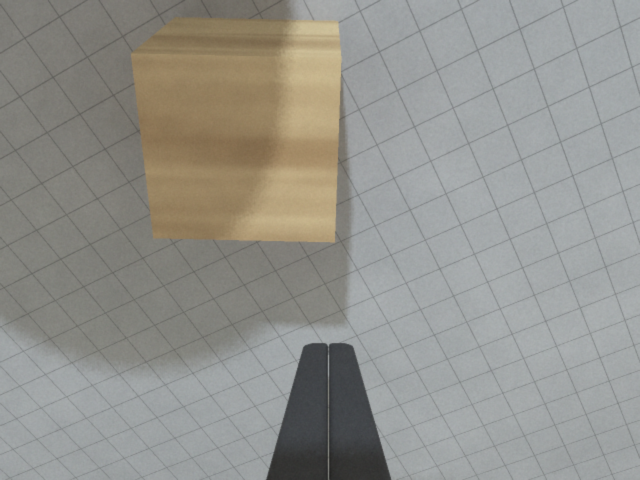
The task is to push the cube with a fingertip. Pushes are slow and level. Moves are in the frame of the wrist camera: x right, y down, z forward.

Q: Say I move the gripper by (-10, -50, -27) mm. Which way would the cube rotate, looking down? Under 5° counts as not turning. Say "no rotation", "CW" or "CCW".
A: CCW
